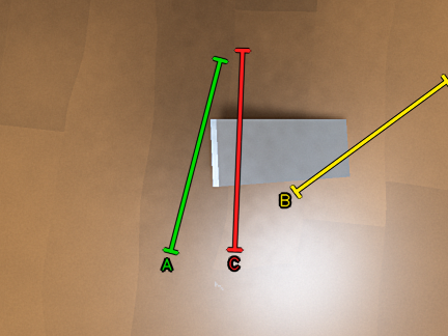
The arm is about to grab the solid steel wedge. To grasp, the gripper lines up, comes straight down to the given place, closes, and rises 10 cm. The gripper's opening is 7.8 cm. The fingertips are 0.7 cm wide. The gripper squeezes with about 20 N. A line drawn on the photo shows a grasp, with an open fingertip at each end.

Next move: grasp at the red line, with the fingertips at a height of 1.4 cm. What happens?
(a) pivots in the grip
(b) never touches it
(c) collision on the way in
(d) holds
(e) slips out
d
